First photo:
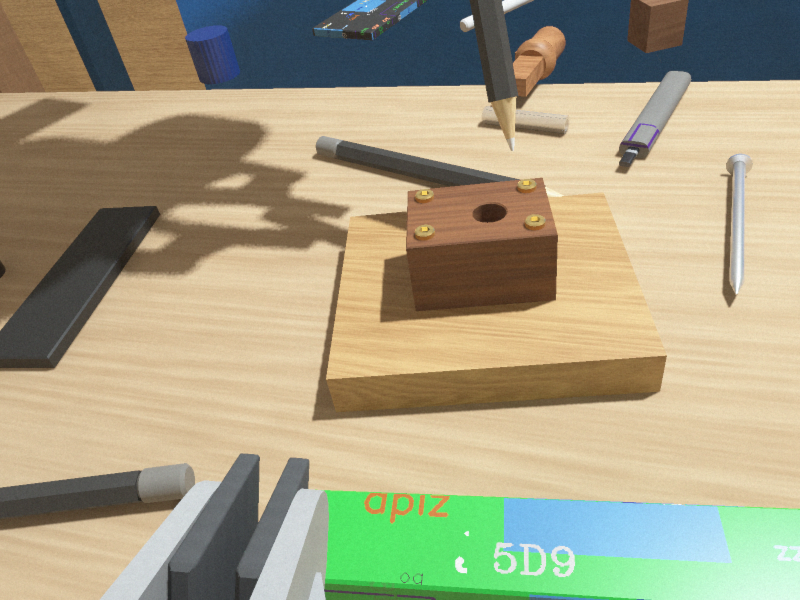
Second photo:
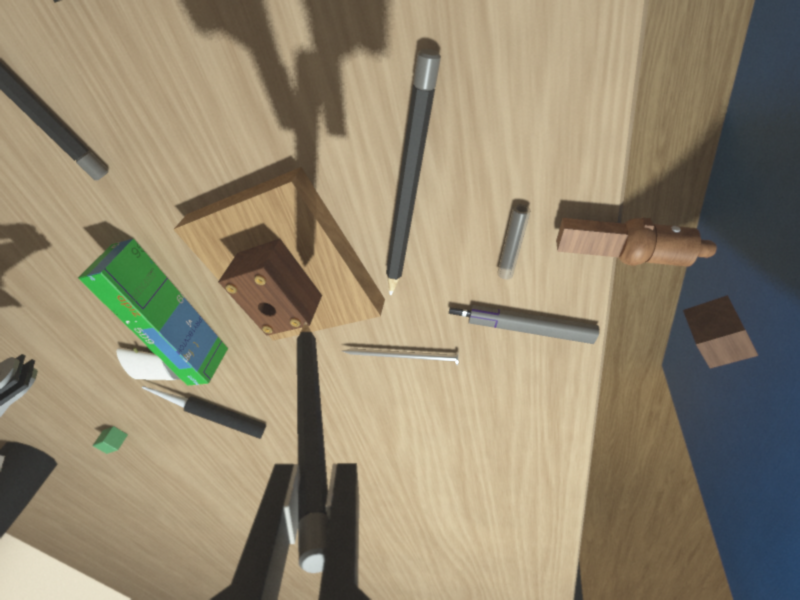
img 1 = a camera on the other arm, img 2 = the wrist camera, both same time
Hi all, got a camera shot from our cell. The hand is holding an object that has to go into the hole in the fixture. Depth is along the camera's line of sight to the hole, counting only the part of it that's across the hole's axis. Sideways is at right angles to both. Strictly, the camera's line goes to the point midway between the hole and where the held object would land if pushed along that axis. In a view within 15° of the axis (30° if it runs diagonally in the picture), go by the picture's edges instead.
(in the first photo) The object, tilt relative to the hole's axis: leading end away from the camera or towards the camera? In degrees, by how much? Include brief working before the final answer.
If it were straight, the object would be seen about 61° from end-on
It's seen about 86° from end-on
Its back end leans 86 - 61 = 25° away from the camera, so its leading end points towards the camera
Final answer: towards, 25 degrees

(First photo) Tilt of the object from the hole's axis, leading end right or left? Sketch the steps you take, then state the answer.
Leading end at [512, 150]
30 mm back along its center line: [494, 51]
If it were straight, that would be at [510, 55]
The difference has a component of 15.0 px left
At about 3.5 px/mm, that's 15.0 / 3.5 = 4.3 mm
Its back end leans asin(4.3 / 30) = 8° that way, so its leading end points right
Final answer: right

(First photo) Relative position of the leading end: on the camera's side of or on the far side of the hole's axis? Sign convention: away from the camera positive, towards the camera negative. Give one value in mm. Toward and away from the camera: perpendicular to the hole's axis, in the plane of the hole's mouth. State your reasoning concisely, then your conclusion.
The first photo: leading end at [512, 150], hole at [489, 212]
The second photo: leading end at [305, 322], hole at [266, 309]
Let g be the gap along the axis, d the offset away from the first photo's camera, and s the offset to the right in the first photo
s ≈ 7.6 mm
In the first photo it looks 18.4 mm out along the axis: 0.83 g + 0.56 d - 0.01 s = 18.4
In the second photo it looks -2.5 mm out along the axis: 0.78 g - 0.49 d + 0.39 s = -2.5
Solving: g = 7.1 mm, d = 22.5 mm
Final answer: 22.5
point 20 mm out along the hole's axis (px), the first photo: [485, 151]
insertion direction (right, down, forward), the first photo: [0.13, 0.75, 0.64]
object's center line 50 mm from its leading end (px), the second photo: [308, 381]
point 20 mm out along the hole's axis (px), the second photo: [252, 337]
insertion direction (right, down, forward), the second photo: [0.17, -0.69, 0.71]
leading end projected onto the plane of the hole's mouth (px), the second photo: [309, 313]
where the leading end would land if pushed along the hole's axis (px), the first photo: [513, 170]
